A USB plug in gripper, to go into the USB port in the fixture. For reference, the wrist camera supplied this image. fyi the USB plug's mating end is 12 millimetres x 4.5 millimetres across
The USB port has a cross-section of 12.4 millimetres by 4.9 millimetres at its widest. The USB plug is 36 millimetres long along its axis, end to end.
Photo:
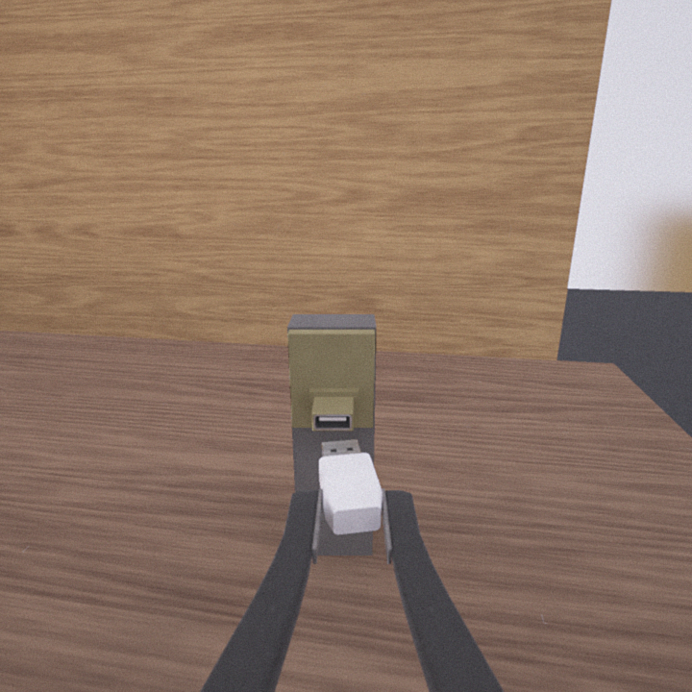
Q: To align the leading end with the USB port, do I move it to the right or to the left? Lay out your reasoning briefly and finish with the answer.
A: Leading end at (339, 446), USB port at (332, 422)
Gap along the axis ≈ 12.5 mm
Pushed straight in, it lands at (340, 427)
Its miss has a component of 8.1 px to the right
Scale that way ≈ 2.77 px/mm
Offset = 8.1 / 2.77 = 2.9 mm
So: Left

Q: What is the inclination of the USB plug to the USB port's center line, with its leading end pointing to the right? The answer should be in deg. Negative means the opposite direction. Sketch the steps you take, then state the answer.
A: Leading end at (339, 446)
30 mm back along its center line: (353, 506)
If it were straight, that would be at (336, 506)
The difference has a component of 17.2 px to the right
At about 3.66 px/mm, that's 17.2 / 3.66 = 4.7 mm
Its rear end leans asin(4.7 / 30) = 9° that way, so its leading end points to the left
So: -9

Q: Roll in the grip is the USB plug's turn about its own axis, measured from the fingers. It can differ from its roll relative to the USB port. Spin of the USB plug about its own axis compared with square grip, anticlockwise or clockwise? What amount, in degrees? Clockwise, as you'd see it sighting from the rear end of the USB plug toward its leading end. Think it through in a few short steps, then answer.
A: Across its leading end, its midline runs from (321, 447) to (357, 444)
Square in the fingers, that would run from (321, 447) to (357, 444)
So it's rolled about 0°
So: 0°

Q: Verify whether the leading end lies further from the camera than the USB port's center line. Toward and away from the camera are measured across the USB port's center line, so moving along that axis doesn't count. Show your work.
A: Leading end at (339, 446), USB port at (332, 422)
Gap along the axis ≈ 12.5 mm
Pushed straight in, it lands at (340, 427)
Its miss has a component of 4.6 px further from the camera
Scale that way ≈ 2.46 px/mm
Offset = 4.6 / 2.46 = 1.9 mm
So: Yes

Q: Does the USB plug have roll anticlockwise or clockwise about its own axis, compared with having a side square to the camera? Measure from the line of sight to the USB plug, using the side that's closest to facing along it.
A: Clockwise

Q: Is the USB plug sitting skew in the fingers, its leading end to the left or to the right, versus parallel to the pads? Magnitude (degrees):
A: Left, 9°

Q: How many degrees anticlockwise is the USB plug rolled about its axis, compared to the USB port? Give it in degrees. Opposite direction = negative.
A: 0
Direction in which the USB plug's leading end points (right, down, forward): [-0.16, -0.32, 0.93]
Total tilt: 9°
